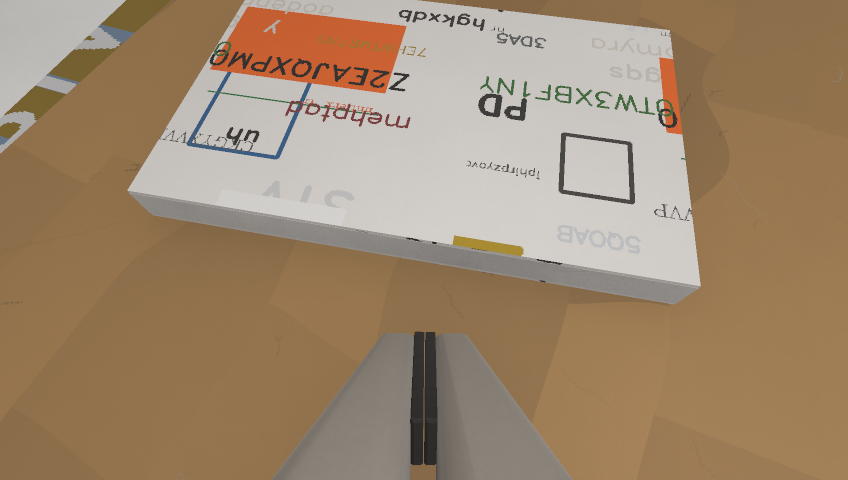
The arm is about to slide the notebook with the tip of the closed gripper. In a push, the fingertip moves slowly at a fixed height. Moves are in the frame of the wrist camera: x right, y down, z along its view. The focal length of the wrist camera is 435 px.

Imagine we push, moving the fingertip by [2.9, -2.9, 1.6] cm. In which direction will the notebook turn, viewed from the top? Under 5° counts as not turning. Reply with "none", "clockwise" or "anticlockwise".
anticlockwise
